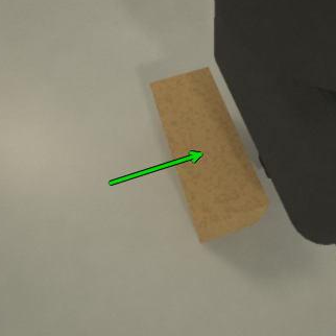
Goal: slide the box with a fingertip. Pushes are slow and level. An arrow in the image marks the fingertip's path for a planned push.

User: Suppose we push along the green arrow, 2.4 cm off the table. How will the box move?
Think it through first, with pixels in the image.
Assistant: The push goes from (110, 183) to (200, 154).
In the image, it goes mostly right.
The center of mass is at (204, 154).
The push's line passes through the center of mass.
Pushing right, through the center of mass, slides it with almost no turn.
Answer: It slides along with almost no turn.
